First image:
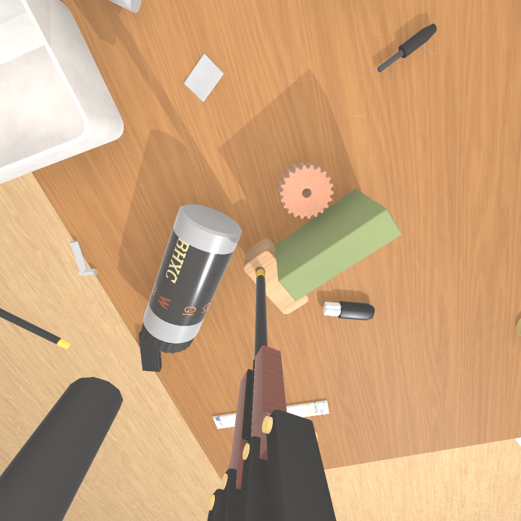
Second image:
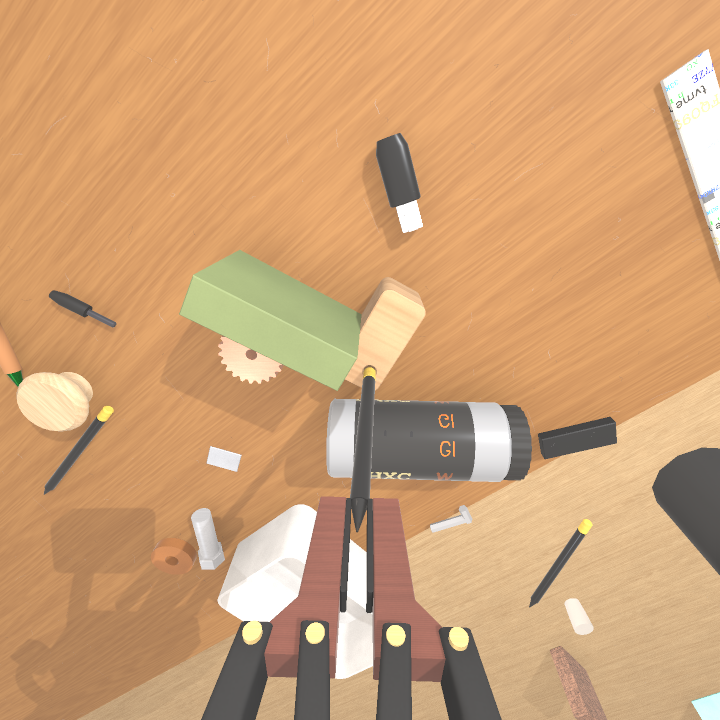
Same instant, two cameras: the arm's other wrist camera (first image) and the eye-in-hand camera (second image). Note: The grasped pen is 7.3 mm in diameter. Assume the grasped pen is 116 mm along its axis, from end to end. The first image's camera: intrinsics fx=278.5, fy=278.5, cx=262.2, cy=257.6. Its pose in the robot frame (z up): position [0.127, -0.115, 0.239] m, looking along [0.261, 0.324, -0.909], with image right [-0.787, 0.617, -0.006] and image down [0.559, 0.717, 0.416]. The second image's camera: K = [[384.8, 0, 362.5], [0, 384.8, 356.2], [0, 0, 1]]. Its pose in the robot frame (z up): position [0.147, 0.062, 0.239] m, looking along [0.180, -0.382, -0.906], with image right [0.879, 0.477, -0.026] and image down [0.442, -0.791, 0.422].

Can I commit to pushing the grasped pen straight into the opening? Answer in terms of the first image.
No. Shift the grasped pen 0.5 mm to the left. Then push it straight in.

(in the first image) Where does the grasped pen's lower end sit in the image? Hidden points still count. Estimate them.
(260, 272)

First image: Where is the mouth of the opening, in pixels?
(260, 271)

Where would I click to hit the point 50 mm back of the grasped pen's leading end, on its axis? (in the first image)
(260, 305)

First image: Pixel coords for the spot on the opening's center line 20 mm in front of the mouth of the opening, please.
(259, 283)

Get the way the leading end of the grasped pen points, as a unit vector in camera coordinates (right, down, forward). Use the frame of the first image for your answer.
[-0.01, -0.40, 0.92]

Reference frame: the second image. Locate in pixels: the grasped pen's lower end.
(369, 372)

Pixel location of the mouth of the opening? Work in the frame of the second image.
(369, 371)

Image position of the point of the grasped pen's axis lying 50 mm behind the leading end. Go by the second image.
(366, 418)

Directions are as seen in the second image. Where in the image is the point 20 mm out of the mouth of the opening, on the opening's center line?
(369, 388)

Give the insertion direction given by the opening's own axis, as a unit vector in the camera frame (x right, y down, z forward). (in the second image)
[0.03, -0.42, 0.91]

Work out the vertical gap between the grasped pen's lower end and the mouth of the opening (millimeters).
1.4 mm

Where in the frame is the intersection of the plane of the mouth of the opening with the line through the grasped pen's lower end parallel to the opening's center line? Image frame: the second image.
(369, 370)

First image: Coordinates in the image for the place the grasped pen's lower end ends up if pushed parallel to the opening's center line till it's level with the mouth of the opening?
(260, 271)

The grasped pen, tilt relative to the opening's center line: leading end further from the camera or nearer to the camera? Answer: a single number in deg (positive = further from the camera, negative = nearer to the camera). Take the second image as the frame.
0
